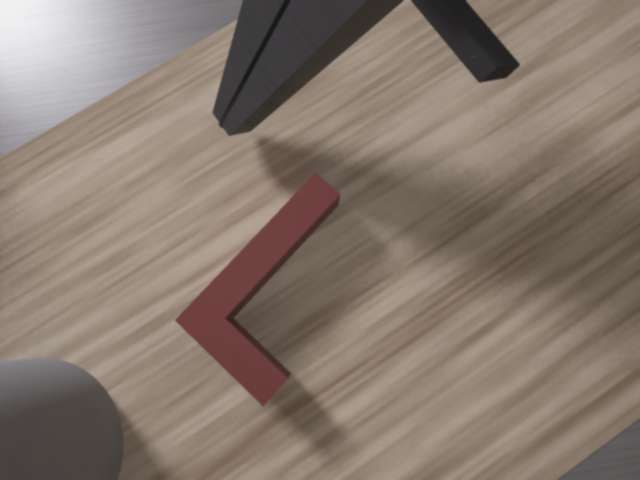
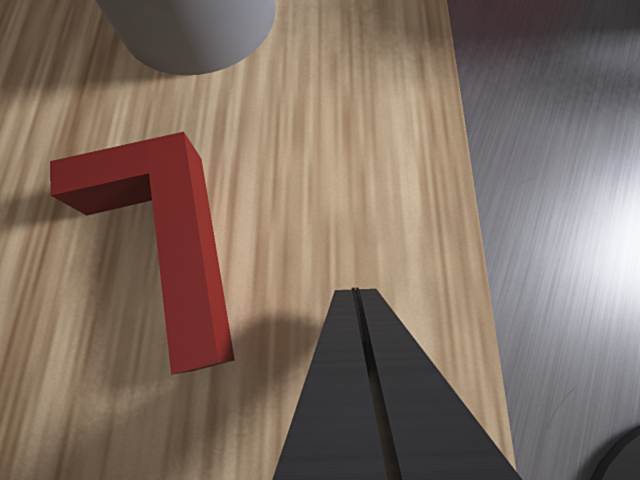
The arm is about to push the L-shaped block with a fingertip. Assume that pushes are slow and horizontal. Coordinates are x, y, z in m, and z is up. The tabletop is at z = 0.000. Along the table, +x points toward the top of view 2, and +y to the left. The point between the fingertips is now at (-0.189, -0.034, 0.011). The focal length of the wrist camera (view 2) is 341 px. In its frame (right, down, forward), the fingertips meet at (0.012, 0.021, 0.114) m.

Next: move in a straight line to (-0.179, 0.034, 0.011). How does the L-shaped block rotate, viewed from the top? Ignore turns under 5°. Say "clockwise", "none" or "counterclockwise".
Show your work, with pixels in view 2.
The push goes from (354, 303) to (156, 273).
In view 2, it goes mostly left.
The center of mass is at (166, 226).
The push's line passes below the center of mass.
Pushing left, below the center of mass, turns it clockwise.
Answer: clockwise

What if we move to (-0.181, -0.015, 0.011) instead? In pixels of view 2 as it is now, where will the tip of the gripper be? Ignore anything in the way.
(297, 280)

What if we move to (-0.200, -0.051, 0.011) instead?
(408, 336)
